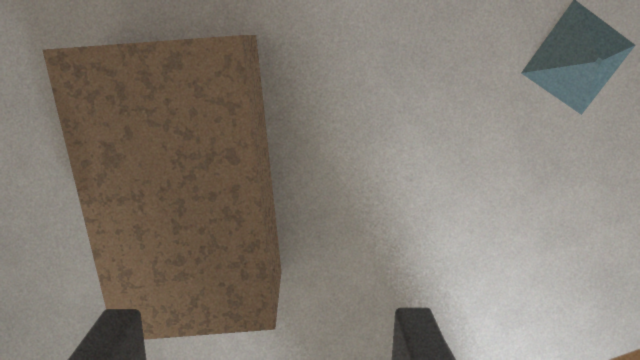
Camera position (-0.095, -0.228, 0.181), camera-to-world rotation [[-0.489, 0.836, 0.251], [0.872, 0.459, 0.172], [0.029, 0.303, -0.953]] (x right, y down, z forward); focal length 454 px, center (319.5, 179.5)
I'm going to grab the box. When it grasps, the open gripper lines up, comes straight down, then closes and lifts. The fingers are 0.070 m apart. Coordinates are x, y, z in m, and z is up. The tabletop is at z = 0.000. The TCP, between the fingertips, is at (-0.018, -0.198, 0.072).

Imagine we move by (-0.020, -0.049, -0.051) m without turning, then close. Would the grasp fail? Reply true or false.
false

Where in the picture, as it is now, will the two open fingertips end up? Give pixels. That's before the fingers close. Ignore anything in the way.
(86, 153) and (282, 154)

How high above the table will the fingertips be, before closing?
0.021 m

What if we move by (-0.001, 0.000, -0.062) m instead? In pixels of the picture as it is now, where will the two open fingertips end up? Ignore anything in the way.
(197, 241) and (366, 241)

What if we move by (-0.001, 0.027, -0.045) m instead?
(251, 291) and (431, 291)

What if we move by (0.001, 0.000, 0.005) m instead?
(138, 355) and (394, 353)

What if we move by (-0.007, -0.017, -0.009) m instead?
(108, 277) and (349, 277)

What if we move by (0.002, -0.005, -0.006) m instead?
(134, 325) and (372, 323)

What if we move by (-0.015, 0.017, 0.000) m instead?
(223, 323) and (471, 322)
